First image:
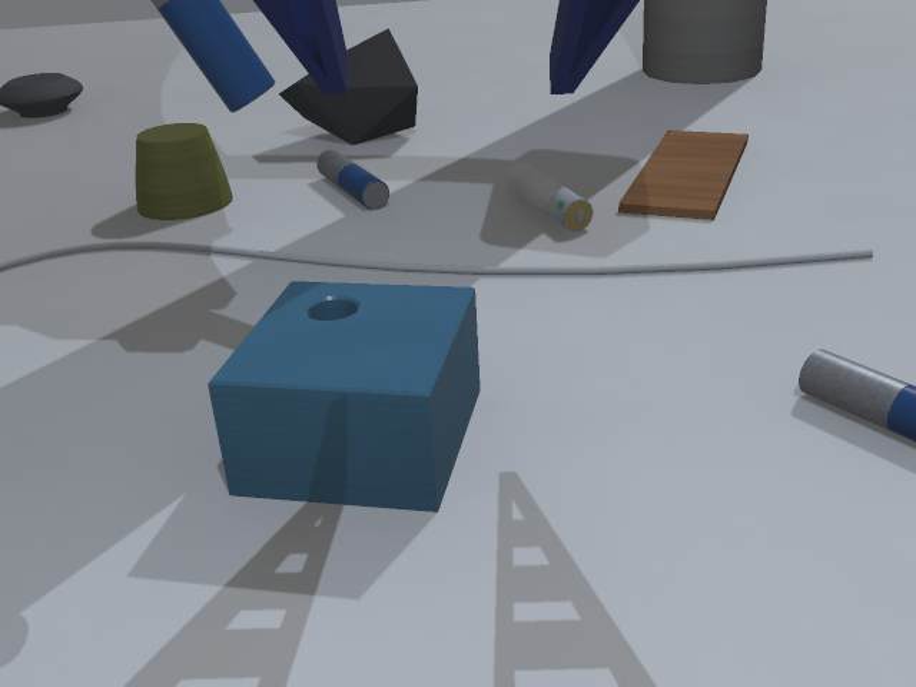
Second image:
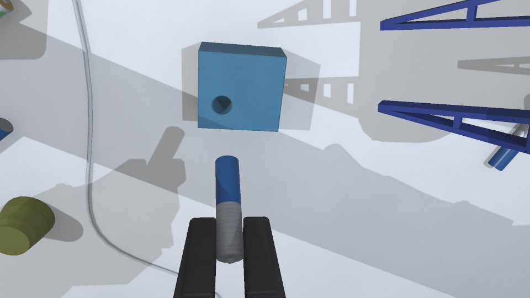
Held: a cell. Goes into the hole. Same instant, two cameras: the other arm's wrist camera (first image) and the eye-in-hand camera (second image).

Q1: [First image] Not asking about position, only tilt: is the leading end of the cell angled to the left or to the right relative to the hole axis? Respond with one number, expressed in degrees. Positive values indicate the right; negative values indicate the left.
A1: 28
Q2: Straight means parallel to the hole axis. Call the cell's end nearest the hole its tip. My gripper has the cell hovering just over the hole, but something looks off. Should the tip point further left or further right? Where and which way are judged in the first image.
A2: Further left.
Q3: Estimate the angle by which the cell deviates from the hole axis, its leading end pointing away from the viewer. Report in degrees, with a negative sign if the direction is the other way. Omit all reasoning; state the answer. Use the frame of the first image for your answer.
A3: -8
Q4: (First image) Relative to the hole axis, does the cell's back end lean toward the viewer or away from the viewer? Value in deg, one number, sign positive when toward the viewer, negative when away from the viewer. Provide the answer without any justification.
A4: -8
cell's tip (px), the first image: (254, 98)
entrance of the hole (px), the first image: (332, 307)
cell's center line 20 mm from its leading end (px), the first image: (189, 5)
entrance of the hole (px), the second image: (222, 105)
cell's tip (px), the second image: (227, 161)
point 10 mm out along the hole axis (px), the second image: (221, 112)
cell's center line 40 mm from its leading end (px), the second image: (230, 248)
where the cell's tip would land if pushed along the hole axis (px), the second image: (227, 121)
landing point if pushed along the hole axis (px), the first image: (286, 313)
